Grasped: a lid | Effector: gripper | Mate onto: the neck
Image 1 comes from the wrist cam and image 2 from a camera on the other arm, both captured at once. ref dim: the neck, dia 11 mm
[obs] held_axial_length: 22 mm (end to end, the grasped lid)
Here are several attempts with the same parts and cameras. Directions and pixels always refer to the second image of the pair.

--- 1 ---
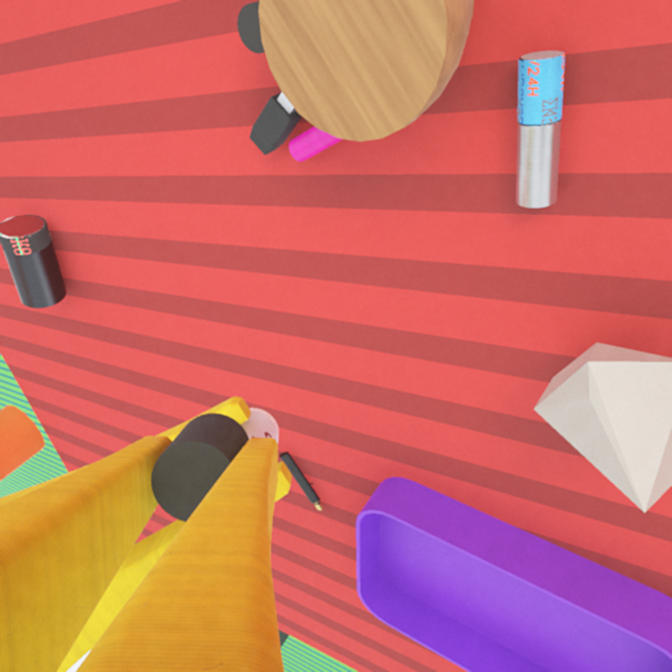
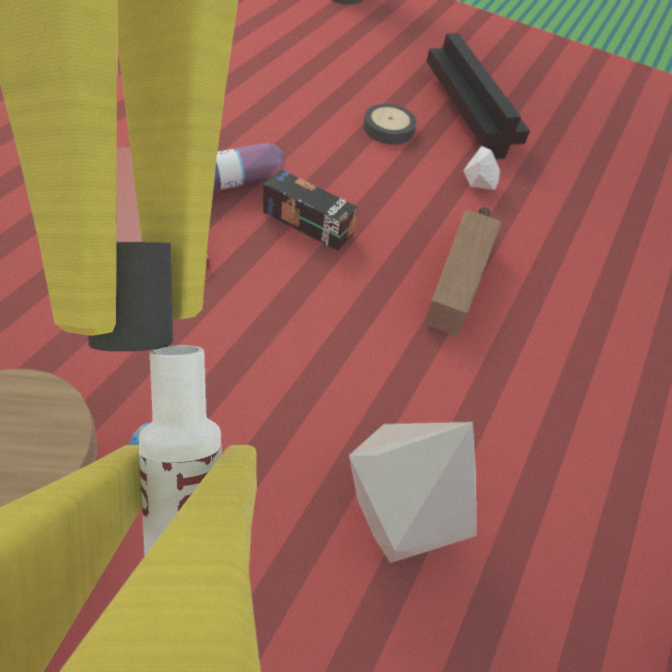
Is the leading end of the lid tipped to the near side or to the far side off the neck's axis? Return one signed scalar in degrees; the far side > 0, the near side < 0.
-1
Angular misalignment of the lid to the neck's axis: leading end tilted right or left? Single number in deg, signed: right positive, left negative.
-1
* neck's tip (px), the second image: x=177, y=350
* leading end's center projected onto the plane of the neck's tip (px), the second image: x=131, y=345
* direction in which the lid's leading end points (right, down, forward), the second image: [-0.01, 0.99, 0.17]
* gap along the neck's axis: 0 mm

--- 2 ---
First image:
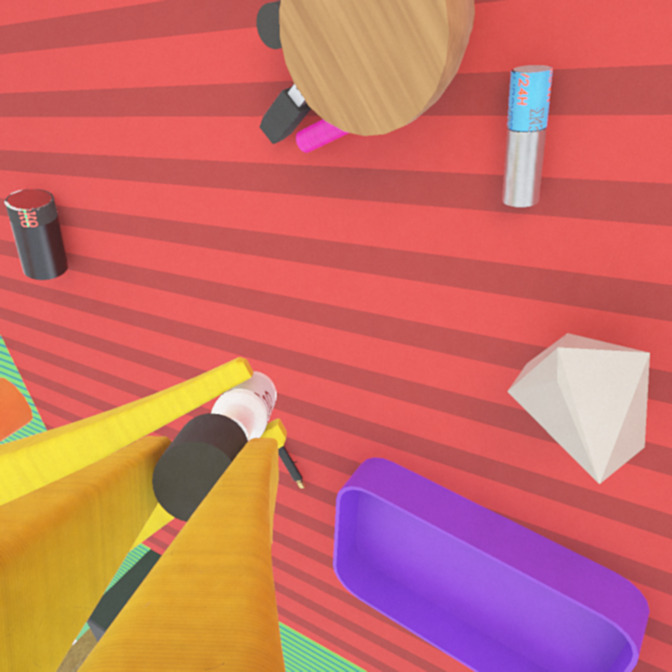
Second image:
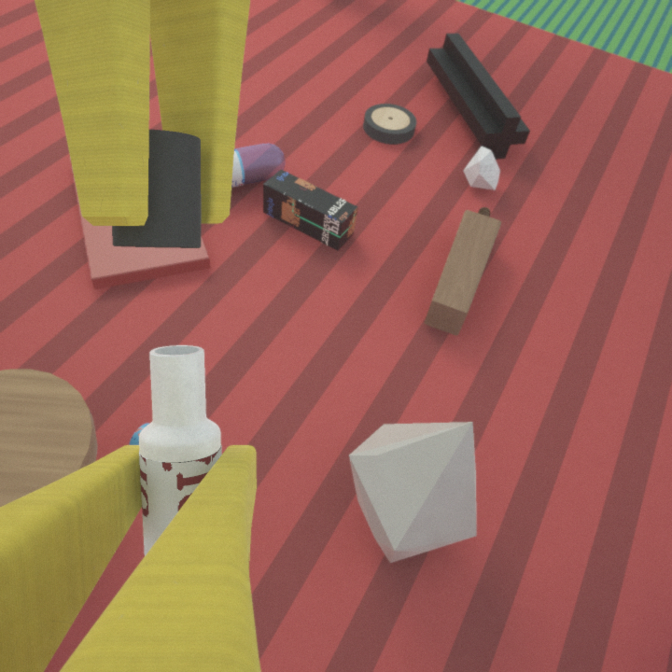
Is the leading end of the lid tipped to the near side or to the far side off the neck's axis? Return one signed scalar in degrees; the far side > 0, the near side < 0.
-1
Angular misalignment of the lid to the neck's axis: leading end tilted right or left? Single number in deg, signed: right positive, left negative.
-1
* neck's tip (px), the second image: x=177, y=350
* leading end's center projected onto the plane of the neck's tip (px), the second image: x=162, y=348
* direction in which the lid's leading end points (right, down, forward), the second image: [-0.02, 0.99, 0.15]
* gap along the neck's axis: 21 mm

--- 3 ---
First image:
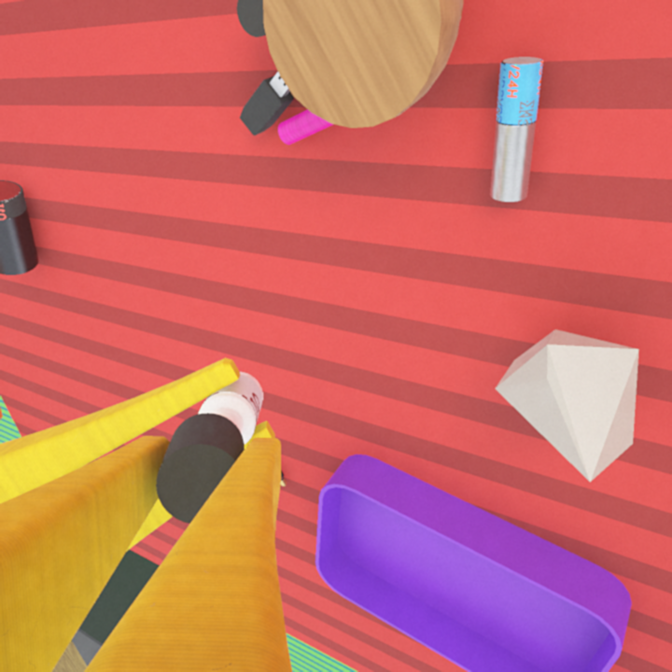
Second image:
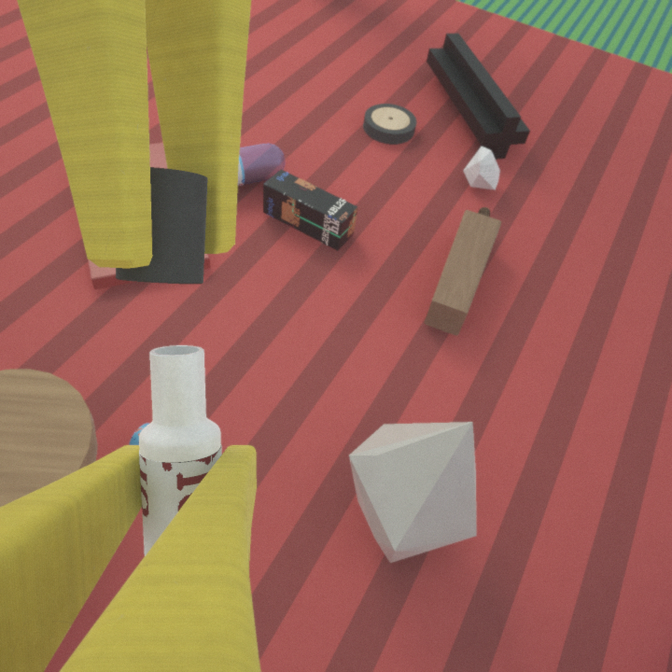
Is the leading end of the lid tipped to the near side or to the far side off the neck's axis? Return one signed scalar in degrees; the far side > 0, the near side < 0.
-3
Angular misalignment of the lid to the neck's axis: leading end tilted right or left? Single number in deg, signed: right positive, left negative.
-4
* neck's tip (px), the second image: x=177, y=350
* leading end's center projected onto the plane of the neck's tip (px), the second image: x=163, y=348
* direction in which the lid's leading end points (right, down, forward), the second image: [-0.06, 0.99, 0.11]
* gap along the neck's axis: 14 mm
